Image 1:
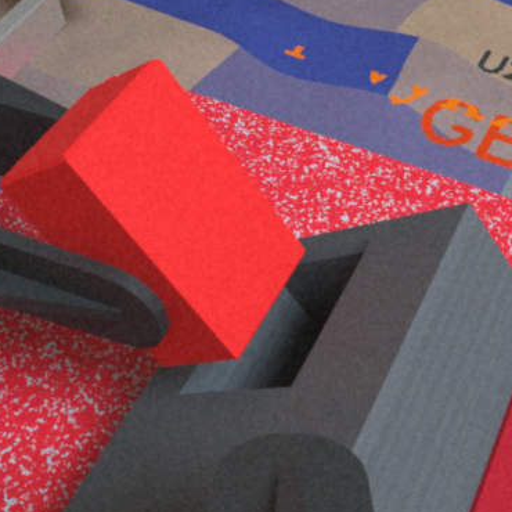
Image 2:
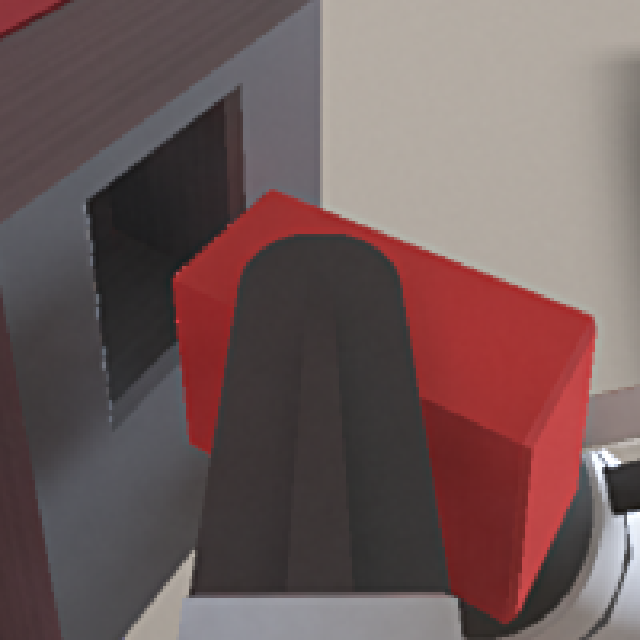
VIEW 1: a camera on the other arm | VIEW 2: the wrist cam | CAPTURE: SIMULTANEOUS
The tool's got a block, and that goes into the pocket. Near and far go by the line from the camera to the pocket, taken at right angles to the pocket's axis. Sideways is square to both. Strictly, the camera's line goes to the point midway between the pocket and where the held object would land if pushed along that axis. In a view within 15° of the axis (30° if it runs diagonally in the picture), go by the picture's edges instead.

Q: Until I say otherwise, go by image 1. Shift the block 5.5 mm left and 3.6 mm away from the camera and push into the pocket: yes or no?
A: No. That move goes the wrong way. Move the block 5.5 mm right and 3.6 mm away from the camera. Then guide it straight in.
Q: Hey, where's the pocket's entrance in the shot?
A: (275, 315)
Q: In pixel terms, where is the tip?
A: (237, 311)
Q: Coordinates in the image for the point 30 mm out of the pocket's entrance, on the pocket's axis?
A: (190, 213)
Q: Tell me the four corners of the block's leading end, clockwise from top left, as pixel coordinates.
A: (235, 270), (302, 256), (238, 359), (170, 366)
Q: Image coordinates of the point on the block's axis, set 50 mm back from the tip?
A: (78, 120)
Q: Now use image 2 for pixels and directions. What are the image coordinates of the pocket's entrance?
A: (178, 253)
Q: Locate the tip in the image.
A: (225, 311)
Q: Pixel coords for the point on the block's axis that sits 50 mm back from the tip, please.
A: (554, 469)
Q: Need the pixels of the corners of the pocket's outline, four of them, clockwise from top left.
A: (96, 205), (234, 99), (242, 290), (120, 413)
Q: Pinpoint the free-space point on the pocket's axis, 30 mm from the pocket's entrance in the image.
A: (354, 336)
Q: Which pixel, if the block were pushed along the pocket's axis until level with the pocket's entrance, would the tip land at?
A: (179, 289)
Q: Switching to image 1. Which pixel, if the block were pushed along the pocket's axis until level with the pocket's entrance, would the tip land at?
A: (261, 339)
